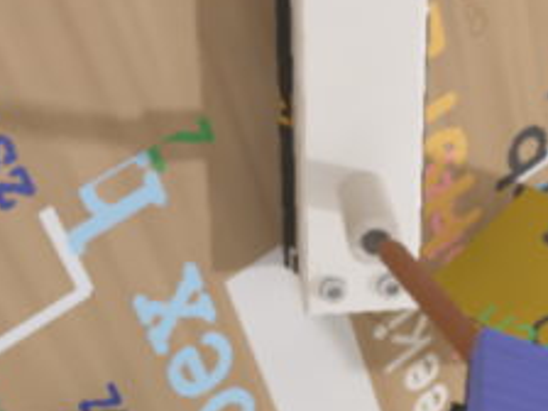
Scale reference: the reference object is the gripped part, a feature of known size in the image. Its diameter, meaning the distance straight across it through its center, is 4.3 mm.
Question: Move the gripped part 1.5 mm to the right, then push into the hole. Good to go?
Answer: Not yet. That move goes the wrong way. Tilt the gripped part's rear end 13 degrees to the left, pivoting on its tip. Shift the gripped part 1.5 mm to the left. Then slide it straight in.
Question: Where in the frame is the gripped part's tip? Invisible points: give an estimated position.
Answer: [386, 246]
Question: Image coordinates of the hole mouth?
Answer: [375, 243]
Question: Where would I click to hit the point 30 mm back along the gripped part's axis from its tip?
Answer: [465, 338]
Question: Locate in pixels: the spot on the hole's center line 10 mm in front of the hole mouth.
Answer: [384, 277]
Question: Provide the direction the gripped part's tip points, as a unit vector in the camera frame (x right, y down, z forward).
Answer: [-0.43, -0.42, 0.80]
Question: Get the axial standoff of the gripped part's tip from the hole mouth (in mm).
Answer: 1.1 mm
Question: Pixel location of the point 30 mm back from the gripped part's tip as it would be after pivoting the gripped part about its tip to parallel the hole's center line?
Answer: [418, 358]
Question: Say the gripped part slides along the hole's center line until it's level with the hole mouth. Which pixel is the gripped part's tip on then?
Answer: [385, 243]
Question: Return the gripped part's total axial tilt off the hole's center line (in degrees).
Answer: 13 degrees
